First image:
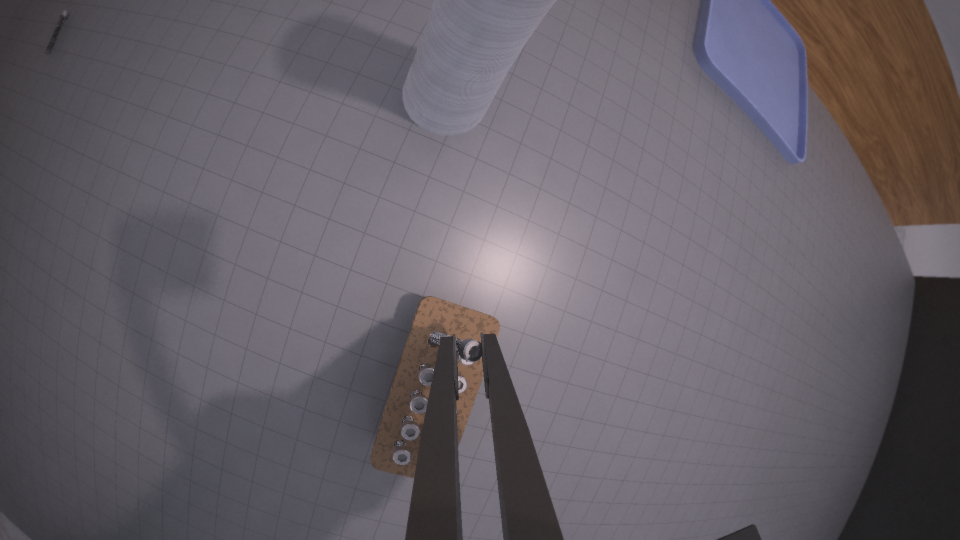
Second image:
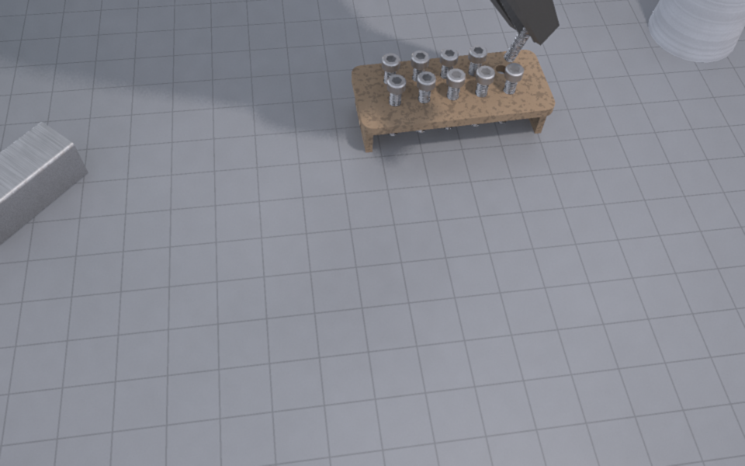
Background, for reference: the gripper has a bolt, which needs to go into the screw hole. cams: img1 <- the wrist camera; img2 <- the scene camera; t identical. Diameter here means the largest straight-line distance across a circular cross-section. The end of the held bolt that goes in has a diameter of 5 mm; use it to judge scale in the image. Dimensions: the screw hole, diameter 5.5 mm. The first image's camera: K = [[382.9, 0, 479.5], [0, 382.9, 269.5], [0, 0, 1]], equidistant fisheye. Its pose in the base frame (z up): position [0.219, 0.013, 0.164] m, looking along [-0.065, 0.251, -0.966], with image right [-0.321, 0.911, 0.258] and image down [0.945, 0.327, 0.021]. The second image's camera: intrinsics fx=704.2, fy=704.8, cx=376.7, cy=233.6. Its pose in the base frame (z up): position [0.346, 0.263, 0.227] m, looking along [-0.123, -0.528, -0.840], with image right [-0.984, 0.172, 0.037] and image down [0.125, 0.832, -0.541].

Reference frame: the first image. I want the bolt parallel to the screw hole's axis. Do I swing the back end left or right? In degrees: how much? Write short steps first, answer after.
Tip at x=435, y=336
30 mm back along its center line: x=471, y=350
If it were straight, that would be at x=448, y=353
The difference has a component of 23.8 px right
At about 2.88 px/mm, that's 23.8 / 2.88 = 8.3 mm
Its back end leans asin(8.3 / 30) = 16° that way, so its tip points left
=> 16 degrees left
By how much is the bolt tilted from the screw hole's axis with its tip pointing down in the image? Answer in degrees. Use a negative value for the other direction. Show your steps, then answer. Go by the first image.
Tip at x=435, y=336
30 mm back along its center line: x=471, y=350
If it were straight, that would be at x=448, y=353
The difference has a component of 1.2 px up in the image
At about 2.84 px/mm, that's 1.2 / 2.84 = 0.4 mm
Its back end leans asin(0.4 / 30) = 1° that way, so its tip points down in the image
=> 1
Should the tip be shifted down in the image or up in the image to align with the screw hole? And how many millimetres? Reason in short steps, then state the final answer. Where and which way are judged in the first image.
Tip at x=435, y=336, screw hole at x=434, y=341
Gap along the axis ≈ 5.2 mm
Pushed straight in, it lands at x=433, y=334
Its miss has a component of 7.0 px up in the image
Scale that way ≈ 2.29 px/mm
Offset = 7.0 / 2.29 = 3.1 mm
=> 3.1 mm down
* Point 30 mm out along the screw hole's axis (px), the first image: x=446, y=358
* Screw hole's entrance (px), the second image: x=501, y=69
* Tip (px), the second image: x=509, y=57
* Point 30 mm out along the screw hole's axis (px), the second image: x=515, y=15
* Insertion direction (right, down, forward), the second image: [-0.04, 0.54, 0.84]
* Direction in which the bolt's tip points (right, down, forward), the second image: [-0.18, 0.32, 0.93]
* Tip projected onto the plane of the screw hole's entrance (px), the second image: x=506, y=66
